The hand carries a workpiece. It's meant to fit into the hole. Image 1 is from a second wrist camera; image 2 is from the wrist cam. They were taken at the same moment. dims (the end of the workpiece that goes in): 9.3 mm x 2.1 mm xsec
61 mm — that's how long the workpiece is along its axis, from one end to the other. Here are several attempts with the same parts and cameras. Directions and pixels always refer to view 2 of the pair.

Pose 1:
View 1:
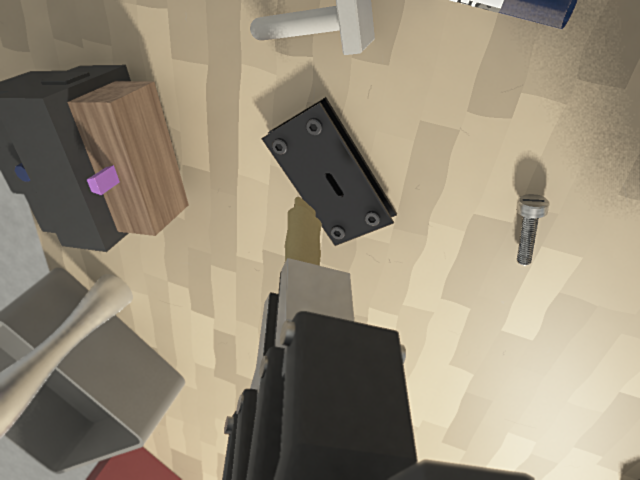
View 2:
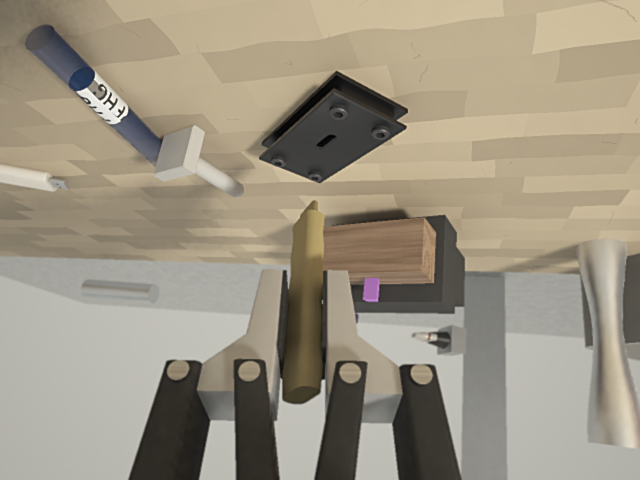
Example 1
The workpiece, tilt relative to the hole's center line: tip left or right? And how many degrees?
Left, 4°
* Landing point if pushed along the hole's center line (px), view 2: (317, 147)

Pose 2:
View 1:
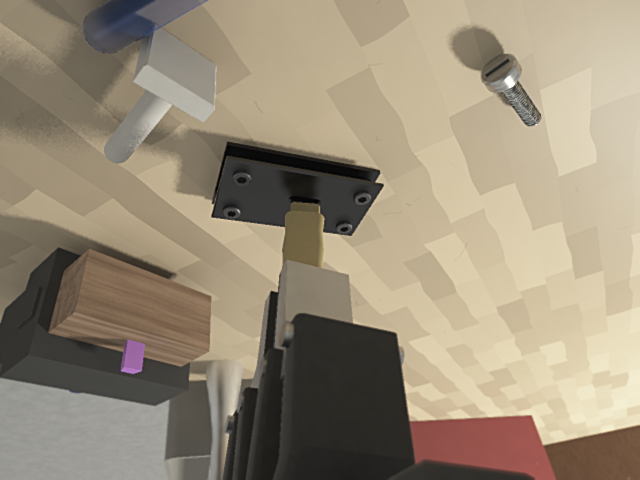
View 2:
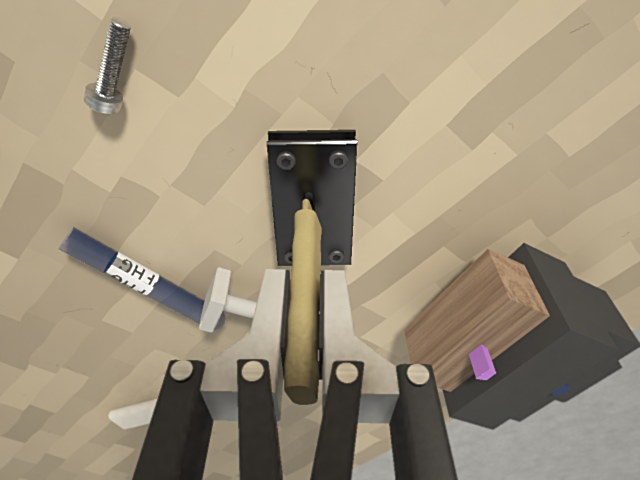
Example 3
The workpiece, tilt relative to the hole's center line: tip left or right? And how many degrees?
Right, 2°
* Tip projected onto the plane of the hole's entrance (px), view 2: (308, 205)
